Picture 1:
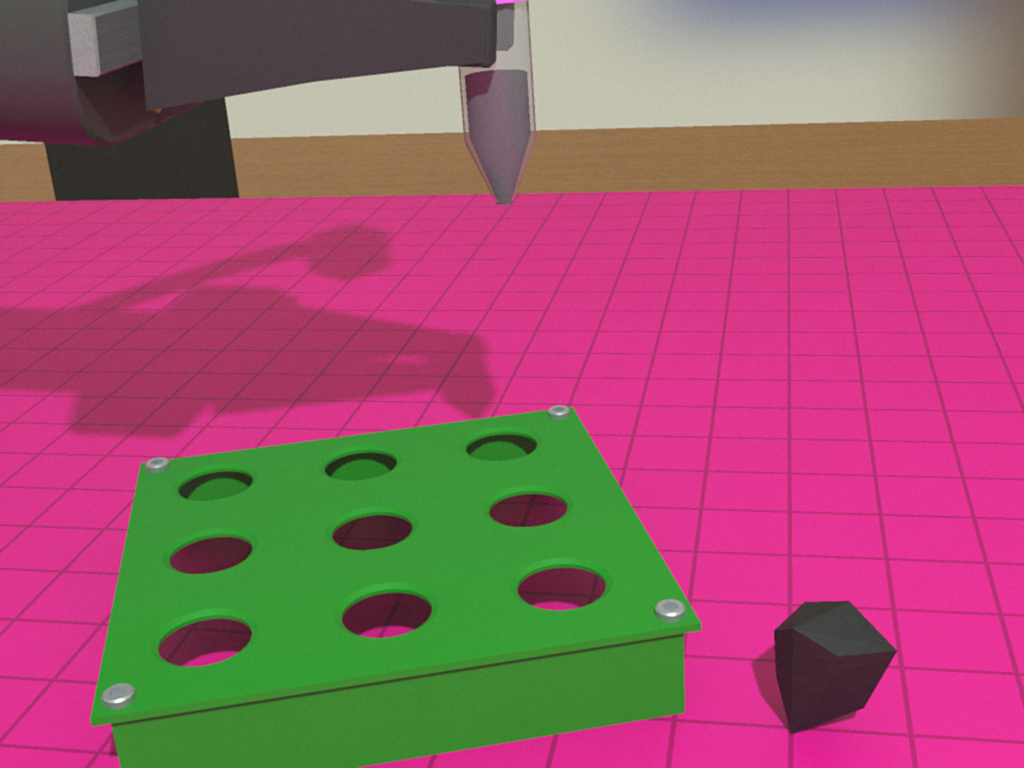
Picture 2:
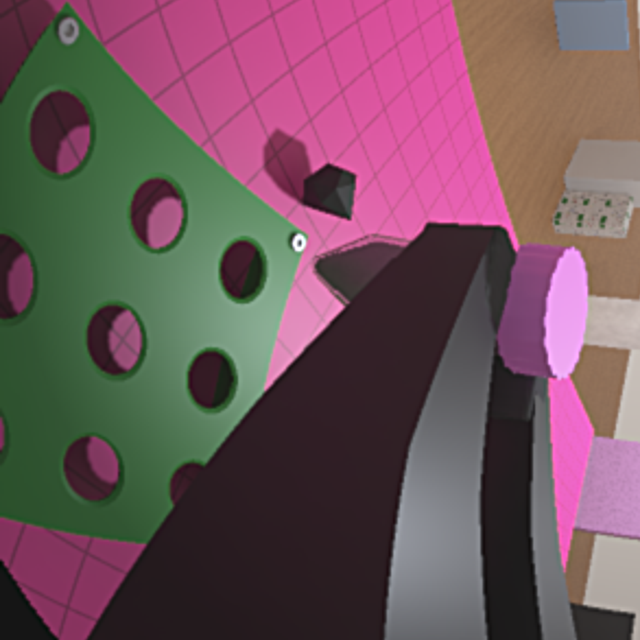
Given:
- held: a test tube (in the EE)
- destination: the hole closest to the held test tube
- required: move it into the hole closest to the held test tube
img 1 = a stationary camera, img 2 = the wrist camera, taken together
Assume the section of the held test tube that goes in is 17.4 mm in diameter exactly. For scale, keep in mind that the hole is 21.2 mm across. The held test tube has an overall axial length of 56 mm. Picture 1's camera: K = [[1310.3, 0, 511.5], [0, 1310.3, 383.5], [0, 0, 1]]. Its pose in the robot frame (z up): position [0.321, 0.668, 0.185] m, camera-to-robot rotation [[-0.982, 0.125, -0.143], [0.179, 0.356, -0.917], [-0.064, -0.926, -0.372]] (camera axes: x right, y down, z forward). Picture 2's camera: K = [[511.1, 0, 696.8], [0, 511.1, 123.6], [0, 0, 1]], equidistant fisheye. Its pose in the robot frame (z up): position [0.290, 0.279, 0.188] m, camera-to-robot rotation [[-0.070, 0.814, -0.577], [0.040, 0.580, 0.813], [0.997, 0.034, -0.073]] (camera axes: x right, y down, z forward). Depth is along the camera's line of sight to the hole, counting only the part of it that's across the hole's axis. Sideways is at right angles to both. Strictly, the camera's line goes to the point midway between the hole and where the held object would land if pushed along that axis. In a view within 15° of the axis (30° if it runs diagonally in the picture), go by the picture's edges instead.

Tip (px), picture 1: (504, 202)
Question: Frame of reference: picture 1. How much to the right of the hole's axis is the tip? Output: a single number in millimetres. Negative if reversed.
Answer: -0.7
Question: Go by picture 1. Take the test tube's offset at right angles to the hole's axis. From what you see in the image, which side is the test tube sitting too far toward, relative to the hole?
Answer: The left
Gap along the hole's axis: 82.3 mm
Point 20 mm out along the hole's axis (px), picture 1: (523, 437)
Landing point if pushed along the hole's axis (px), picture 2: (154, 212)
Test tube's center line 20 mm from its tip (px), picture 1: (499, 120)
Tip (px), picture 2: (318, 265)
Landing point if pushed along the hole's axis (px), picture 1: (524, 503)
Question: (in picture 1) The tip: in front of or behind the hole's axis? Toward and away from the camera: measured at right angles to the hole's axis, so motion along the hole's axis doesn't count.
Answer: Behind
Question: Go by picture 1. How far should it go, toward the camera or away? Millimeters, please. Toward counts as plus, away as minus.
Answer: +1.5 mm
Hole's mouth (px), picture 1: (527, 505)
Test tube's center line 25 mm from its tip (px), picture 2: (411, 287)
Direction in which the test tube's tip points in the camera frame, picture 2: [-1.00, -0.03, 0.08]
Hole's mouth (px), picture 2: (158, 213)
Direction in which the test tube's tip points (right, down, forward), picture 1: [0.07, 0.93, 0.37]
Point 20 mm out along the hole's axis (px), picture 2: (185, 223)
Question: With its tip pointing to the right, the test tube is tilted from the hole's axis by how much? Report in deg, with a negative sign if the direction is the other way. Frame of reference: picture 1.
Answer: +0.1
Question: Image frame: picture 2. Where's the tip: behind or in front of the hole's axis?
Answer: In front
